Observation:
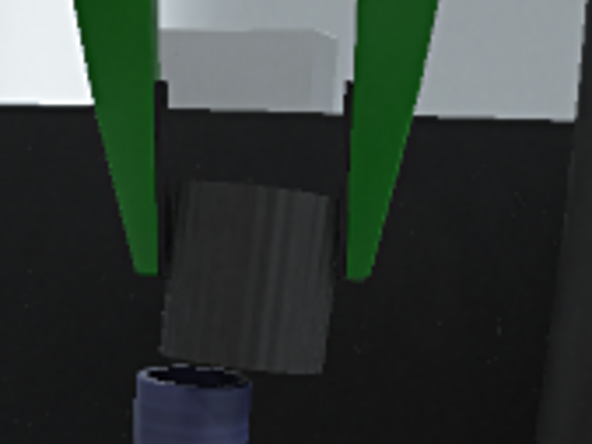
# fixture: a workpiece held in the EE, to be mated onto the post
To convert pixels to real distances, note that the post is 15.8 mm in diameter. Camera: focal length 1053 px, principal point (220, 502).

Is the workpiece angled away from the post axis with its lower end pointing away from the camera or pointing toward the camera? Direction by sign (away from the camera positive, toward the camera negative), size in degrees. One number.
-5
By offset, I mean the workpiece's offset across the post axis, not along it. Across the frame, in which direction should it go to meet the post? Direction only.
left
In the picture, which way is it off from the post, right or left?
right
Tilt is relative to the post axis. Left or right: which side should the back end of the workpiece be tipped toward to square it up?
Left
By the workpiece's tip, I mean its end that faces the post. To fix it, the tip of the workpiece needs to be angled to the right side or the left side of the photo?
It needs to be angled to the right side.
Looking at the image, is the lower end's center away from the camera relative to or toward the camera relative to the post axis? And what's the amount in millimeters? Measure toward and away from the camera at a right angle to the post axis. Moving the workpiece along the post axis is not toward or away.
Can't tell exactly from this view: somewhere between 6 mm toward and 6 mm away. A closer look or another angle would help.
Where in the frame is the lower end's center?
(240, 361)
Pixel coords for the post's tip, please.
(194, 376)
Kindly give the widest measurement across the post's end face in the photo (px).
115 px
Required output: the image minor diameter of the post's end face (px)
21 px
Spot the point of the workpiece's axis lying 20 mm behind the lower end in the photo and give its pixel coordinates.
(258, 210)
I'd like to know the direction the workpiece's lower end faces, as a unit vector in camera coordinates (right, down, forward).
[-0.12, 0.97, 0.21]
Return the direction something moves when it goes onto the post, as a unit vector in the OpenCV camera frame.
[-0.06, 0.95, 0.30]
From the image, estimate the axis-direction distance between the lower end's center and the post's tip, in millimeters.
3 mm
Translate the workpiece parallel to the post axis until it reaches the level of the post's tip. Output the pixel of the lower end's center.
(239, 380)
